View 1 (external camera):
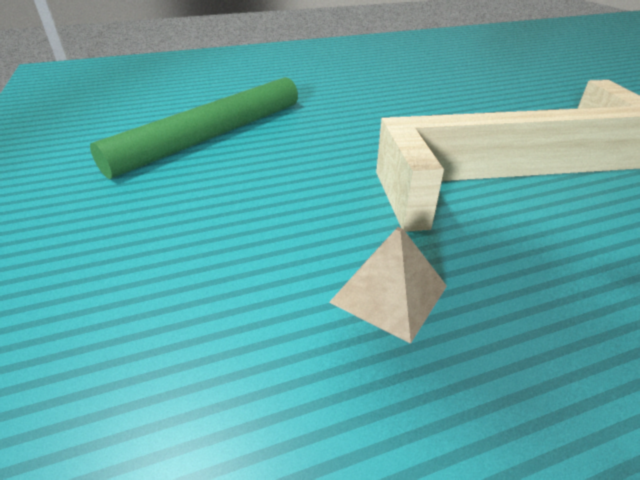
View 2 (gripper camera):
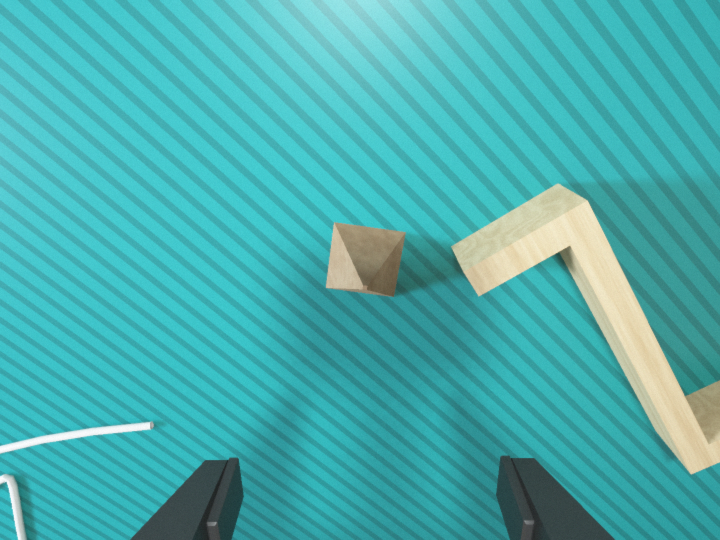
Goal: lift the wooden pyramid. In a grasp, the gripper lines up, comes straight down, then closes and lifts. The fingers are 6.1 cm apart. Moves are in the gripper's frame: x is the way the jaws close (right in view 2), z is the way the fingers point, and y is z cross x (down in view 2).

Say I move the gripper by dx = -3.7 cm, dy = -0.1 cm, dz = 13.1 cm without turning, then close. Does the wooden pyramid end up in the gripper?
No

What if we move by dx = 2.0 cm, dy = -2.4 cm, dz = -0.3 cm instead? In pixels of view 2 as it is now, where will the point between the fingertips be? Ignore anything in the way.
(462, 398)

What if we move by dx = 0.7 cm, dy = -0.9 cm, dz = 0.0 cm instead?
(397, 445)
